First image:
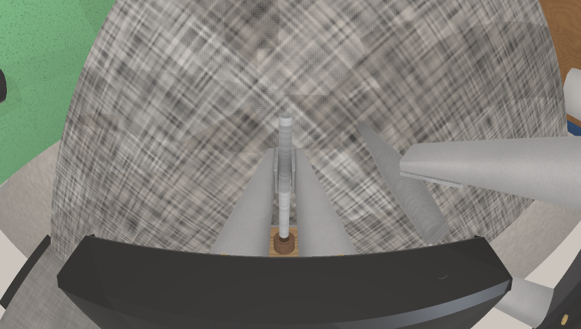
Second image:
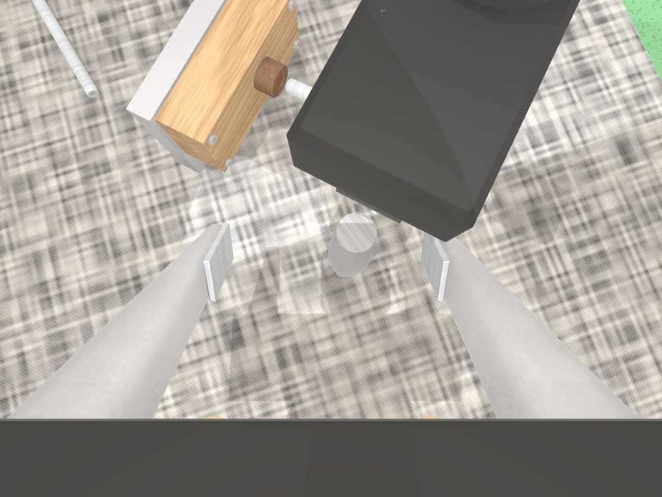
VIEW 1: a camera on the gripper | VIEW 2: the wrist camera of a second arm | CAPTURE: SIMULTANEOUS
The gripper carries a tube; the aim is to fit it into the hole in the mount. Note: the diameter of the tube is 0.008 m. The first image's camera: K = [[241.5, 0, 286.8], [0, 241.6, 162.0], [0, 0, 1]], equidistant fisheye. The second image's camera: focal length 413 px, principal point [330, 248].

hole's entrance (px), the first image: [284, 238]
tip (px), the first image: [283, 234]
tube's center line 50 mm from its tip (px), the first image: [284, 190]
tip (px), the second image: [289, 85]
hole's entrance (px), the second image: [280, 82]
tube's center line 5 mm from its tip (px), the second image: [296, 88]
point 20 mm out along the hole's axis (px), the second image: [311, 97]
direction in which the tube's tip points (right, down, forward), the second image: [-0.88, -0.45, 0.17]
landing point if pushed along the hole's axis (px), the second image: [280, 80]
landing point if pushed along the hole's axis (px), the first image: [283, 239]
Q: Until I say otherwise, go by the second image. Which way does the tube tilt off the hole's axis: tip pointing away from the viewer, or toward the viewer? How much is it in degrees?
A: away, 6°
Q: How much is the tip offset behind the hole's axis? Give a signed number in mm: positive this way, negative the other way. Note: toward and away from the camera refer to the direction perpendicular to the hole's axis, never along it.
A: -1.1
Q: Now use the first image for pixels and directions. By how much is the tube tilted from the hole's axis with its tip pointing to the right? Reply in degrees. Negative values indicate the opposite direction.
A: -1
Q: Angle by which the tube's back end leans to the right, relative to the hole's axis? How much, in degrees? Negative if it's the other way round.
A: 1
